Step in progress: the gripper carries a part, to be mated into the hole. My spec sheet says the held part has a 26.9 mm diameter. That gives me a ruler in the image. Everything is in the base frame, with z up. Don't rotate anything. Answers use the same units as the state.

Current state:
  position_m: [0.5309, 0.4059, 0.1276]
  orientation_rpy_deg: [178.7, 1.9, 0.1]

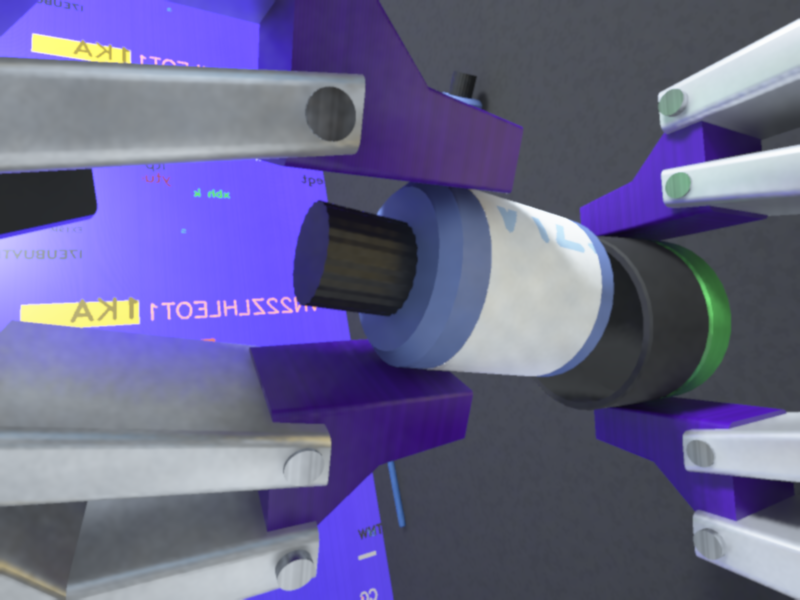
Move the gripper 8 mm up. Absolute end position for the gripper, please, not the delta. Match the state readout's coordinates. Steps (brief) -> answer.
Now at [0.5309, 0.4059, 0.1276]
Move by [0.0000, 0.0000, 0.0080]
x: 0.5309 + 0.0000 = 0.5309
y: 0.4059 + 0.0000 = 0.4059
z: 0.1276 + 0.0080 = 0.1356
Answer: [0.5309, 0.4059, 0.1356]
